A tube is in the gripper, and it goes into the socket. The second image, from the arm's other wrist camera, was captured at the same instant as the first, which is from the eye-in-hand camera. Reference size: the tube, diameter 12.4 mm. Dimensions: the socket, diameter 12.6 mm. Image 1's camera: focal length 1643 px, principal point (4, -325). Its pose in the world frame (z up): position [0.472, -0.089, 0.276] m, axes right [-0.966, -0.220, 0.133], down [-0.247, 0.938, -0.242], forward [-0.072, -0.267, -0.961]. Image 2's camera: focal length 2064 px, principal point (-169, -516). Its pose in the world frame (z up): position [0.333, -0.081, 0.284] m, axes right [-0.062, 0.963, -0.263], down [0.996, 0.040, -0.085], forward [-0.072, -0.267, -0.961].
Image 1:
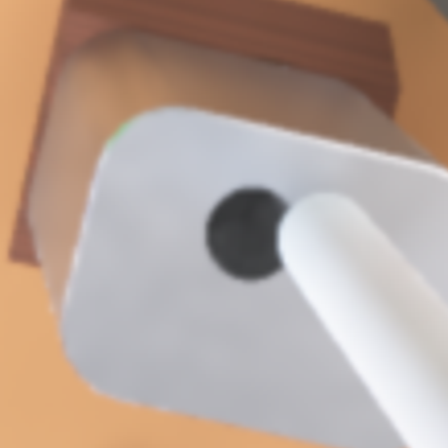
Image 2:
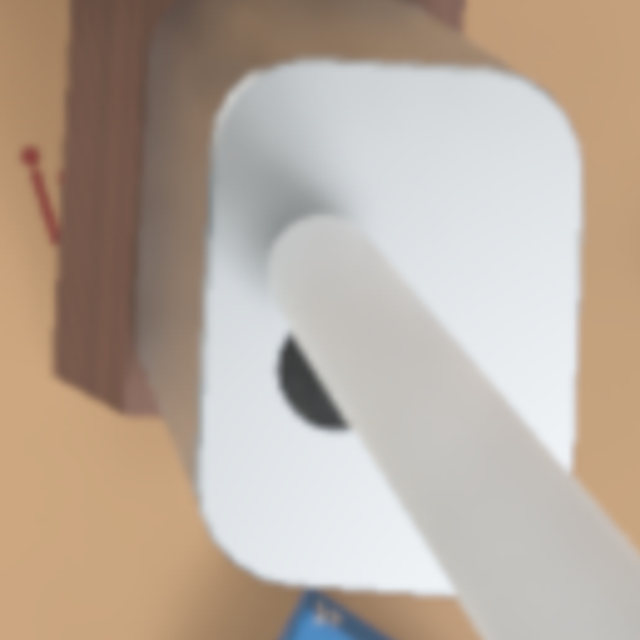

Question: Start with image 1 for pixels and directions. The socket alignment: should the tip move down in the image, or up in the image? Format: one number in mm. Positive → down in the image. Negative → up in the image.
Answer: -0.9

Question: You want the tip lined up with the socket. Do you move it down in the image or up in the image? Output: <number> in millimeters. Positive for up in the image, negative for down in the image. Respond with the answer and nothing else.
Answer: 0.9

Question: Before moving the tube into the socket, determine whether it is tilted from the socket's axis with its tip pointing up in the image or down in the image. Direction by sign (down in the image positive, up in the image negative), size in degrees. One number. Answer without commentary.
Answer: 0

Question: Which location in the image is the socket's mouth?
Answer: (251, 233)

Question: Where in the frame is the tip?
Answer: (324, 239)

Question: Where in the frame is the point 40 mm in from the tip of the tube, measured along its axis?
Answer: (424, 365)

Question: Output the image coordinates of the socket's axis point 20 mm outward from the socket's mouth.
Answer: (289, 290)

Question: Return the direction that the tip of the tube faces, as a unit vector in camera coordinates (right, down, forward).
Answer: [-0.07, 0.00, 1.00]

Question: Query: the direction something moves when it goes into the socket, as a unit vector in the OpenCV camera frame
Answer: [-0.07, 0.00, 1.00]

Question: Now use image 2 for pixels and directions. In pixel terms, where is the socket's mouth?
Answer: (335, 370)

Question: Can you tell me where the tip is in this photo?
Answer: (325, 275)

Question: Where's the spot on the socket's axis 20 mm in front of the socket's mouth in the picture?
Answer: (383, 445)

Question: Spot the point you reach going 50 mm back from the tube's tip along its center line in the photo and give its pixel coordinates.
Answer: (463, 464)

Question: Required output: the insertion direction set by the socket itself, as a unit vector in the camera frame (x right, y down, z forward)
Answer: [0.01, 0.07, 1.00]

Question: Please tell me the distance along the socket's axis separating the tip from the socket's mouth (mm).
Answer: 0.1 mm

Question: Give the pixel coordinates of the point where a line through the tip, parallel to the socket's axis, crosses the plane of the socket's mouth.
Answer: (325, 274)

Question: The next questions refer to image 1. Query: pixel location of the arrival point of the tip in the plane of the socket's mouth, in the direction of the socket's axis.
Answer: (324, 238)
